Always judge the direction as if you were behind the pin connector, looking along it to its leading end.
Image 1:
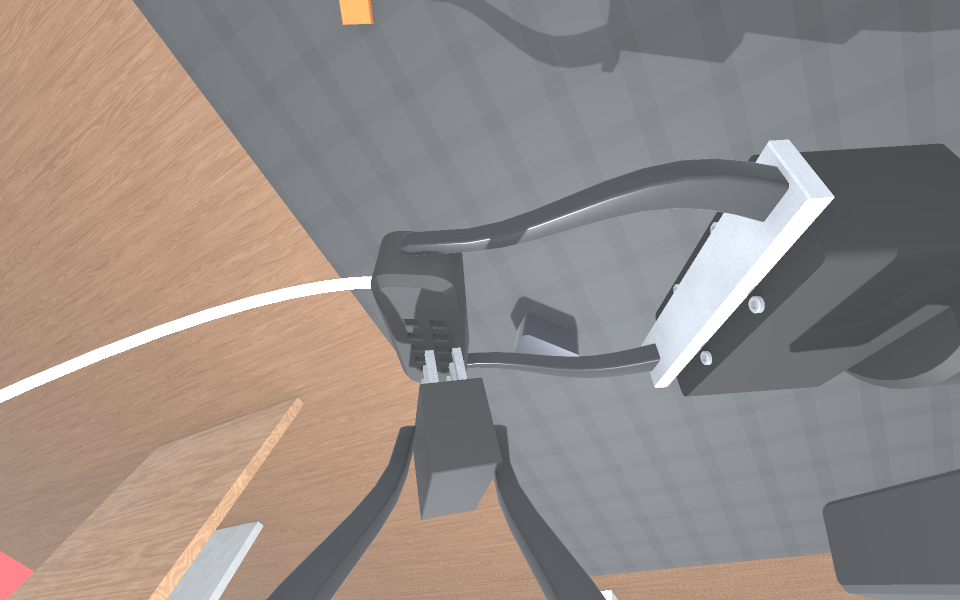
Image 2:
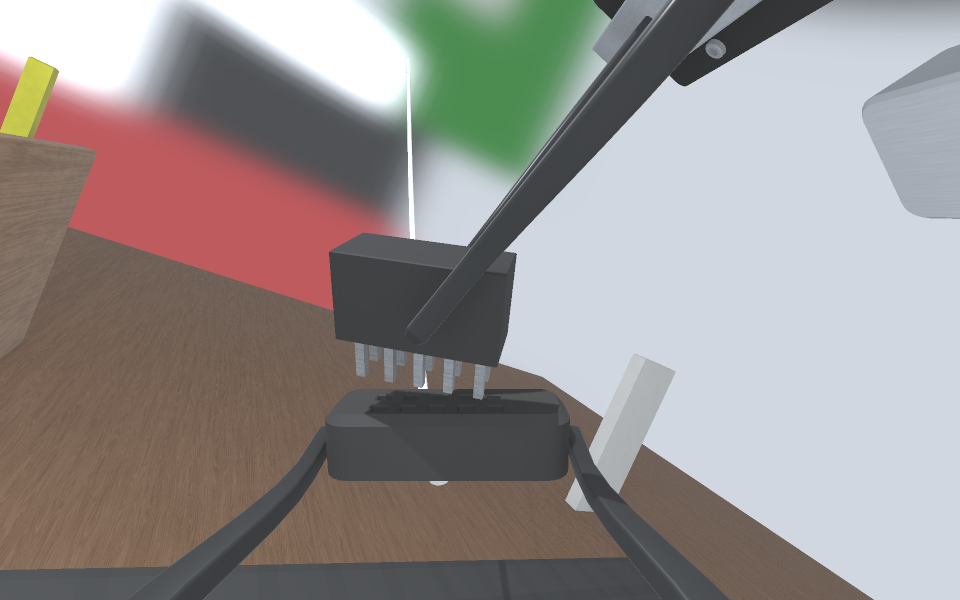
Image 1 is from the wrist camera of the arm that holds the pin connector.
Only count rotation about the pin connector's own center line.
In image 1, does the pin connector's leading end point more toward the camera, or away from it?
Away
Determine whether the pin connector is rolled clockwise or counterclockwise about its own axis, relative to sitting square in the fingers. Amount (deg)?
Clockwise, 10 degrees
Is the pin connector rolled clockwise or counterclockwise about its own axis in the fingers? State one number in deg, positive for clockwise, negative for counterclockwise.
+10
